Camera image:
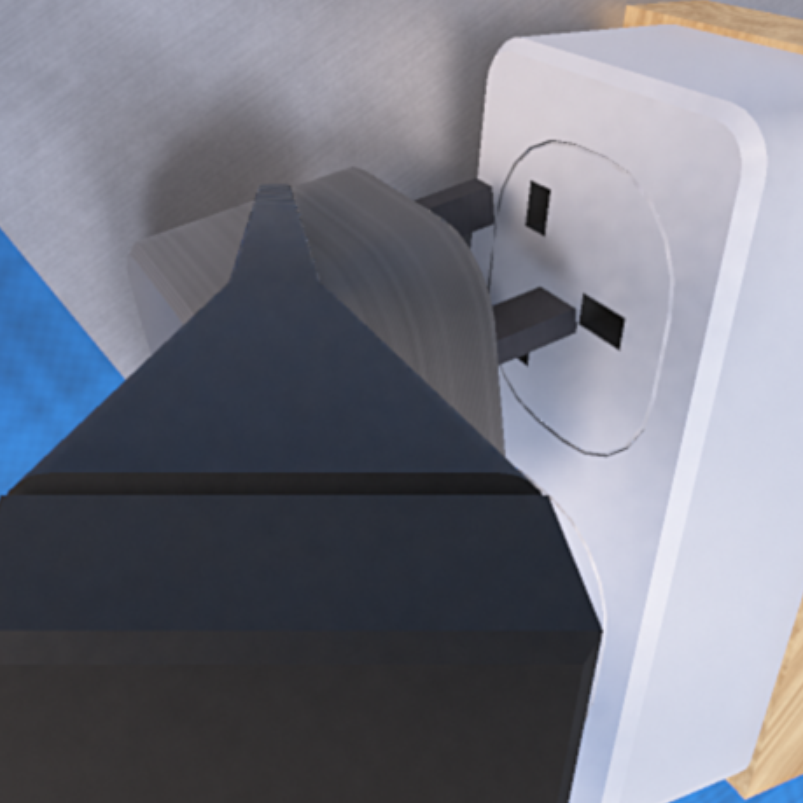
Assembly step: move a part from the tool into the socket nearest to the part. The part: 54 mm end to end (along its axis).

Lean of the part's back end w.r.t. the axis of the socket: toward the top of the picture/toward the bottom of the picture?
Down
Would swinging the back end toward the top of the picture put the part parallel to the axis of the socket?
Yes
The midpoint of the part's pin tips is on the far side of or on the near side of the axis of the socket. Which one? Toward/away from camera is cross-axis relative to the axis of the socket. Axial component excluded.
Far side
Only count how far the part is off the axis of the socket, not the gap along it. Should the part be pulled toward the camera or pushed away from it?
pulled
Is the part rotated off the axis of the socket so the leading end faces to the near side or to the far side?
Near side
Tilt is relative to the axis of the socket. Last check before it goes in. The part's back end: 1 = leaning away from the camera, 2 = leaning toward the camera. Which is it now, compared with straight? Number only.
1
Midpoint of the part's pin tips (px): [529, 287]
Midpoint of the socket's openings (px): [567, 300]
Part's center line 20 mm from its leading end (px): [411, 335]
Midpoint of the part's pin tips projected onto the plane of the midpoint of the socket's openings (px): [552, 283]
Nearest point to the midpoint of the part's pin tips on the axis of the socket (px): [544, 304]
